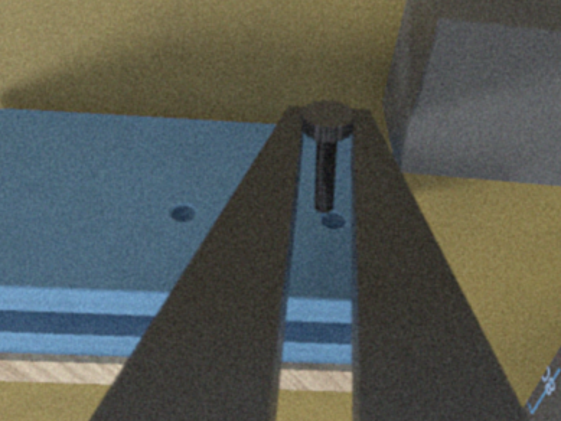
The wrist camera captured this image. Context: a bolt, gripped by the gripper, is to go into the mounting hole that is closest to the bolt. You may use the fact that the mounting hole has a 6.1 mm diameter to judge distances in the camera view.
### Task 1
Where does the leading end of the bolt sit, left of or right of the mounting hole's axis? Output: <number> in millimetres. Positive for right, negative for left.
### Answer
-3
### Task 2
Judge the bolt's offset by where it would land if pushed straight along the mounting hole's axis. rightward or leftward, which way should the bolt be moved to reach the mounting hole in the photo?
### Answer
rightward
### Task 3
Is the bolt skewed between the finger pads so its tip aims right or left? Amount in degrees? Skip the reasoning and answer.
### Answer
0°
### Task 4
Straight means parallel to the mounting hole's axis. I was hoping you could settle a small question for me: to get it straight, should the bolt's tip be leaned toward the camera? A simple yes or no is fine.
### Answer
No
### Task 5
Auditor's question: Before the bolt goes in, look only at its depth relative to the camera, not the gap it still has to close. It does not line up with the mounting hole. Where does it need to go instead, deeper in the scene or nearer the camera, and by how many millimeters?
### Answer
Deeper in the scene, 4 mm
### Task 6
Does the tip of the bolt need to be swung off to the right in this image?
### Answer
No.
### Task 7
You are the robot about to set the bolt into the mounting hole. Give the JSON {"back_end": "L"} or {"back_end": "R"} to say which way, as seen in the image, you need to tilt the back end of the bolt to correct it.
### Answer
{"back_end": "R"}
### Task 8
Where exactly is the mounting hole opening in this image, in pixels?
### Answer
(333,219)
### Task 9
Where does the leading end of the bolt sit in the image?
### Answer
(323,207)
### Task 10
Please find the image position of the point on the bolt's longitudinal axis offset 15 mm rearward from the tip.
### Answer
(326,156)
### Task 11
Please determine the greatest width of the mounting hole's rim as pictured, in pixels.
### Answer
24
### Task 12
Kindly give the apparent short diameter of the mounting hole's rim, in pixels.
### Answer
16
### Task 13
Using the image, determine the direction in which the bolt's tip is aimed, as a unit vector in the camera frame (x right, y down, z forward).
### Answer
[-0.02, 0.81, 0.59]
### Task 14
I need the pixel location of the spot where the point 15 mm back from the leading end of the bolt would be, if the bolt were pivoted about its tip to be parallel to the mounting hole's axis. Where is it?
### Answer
(330,158)
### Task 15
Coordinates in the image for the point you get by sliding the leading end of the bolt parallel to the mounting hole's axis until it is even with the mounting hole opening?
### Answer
(320,228)
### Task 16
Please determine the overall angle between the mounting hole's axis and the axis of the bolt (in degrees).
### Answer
5
